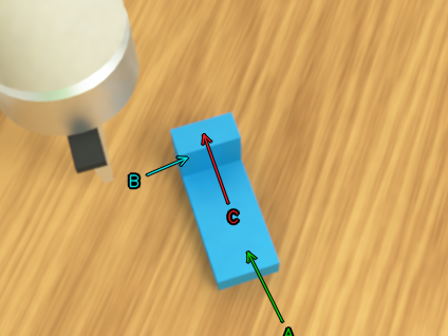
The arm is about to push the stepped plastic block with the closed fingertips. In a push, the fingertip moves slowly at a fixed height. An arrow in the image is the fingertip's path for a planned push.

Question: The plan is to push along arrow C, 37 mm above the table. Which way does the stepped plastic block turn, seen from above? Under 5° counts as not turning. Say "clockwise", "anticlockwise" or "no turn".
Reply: no turn
